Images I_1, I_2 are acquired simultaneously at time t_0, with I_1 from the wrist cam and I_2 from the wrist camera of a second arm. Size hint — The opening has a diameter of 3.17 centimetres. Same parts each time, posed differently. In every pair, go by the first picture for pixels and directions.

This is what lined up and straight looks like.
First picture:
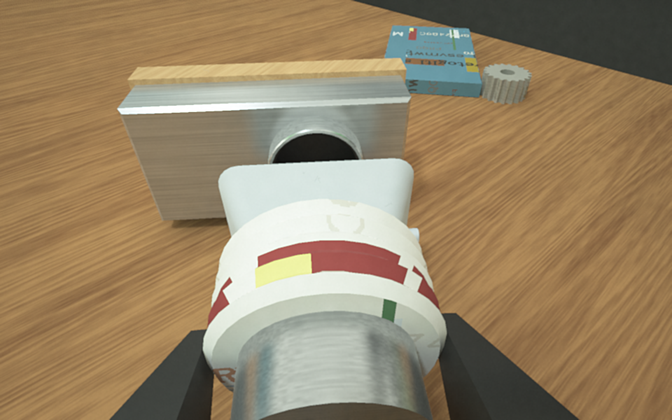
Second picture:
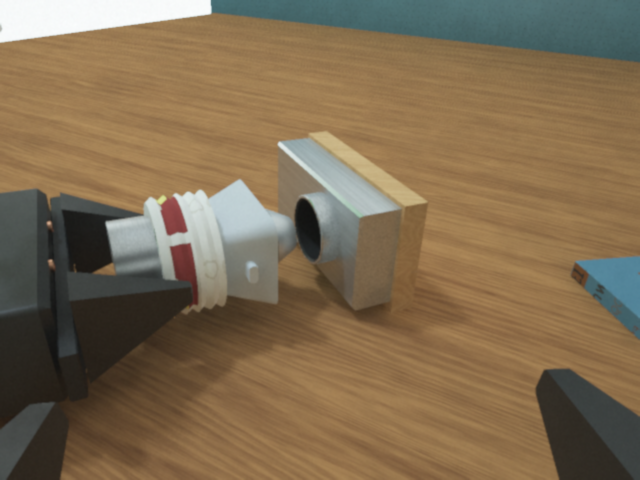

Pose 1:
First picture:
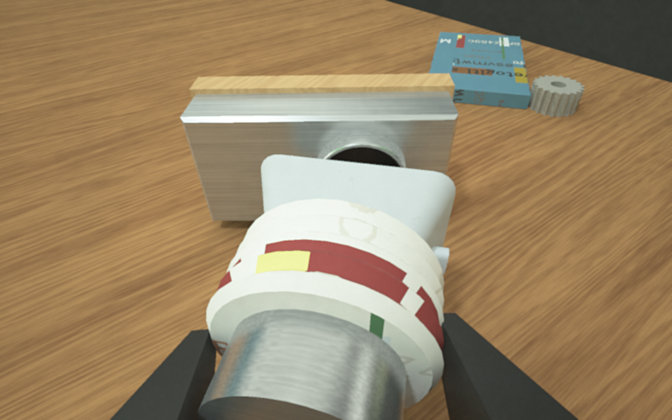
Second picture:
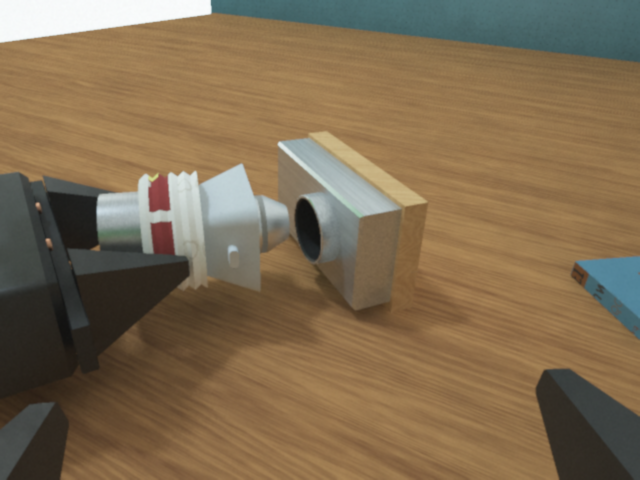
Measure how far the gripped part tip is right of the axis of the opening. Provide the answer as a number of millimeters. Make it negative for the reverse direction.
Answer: 0.4
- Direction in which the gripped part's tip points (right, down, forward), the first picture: [0.20, -0.64, 0.74]
